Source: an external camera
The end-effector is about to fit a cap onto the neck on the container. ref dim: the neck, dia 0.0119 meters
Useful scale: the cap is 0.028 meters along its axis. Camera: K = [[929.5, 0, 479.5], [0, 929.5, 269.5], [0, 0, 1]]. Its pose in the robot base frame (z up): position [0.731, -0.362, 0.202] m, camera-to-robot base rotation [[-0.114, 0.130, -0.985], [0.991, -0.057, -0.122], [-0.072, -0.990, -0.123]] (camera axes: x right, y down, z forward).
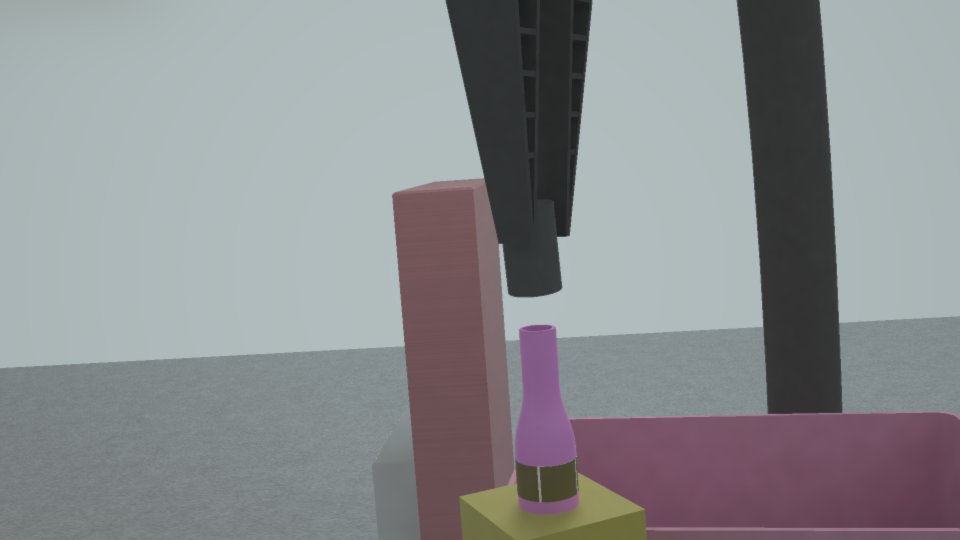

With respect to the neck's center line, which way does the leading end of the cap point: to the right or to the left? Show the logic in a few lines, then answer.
Leading end at [535, 290]
10 mm back along its center line: [531, 260]
If it were straight, that would be at [533, 259]
The difference has a component of 1.4 px to the left
At about 3.19 px/mm, that's 1.4 / 3.19 = 0.4 mm
Its upper end leans asin(0.4 / 10) = 2° that way, so its leading end points to the right
=> right
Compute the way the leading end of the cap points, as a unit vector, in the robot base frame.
[-0.08, 0.04, -1.00]
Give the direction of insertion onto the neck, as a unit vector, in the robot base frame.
[0.00, 0.00, -1.00]
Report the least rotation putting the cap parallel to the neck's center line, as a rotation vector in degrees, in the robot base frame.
[-2, -5, 0]
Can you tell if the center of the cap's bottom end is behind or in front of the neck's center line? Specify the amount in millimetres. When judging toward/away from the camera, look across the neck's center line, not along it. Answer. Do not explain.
behind, 1.0 mm
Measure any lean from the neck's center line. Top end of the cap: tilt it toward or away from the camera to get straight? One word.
away
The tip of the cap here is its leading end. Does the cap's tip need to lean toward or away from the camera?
It needs to lean toward the camera.
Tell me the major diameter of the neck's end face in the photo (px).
37 px
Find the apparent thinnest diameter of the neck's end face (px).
7 px
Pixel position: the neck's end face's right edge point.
[556, 326]
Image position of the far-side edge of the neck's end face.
[537, 324]
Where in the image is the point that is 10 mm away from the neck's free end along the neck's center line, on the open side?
[535, 296]
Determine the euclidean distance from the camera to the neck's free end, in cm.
29.5 cm
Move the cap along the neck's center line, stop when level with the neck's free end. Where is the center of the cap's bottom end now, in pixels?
[537, 327]
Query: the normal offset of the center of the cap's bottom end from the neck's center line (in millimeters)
1.0 mm
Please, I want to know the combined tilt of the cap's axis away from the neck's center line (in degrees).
5°
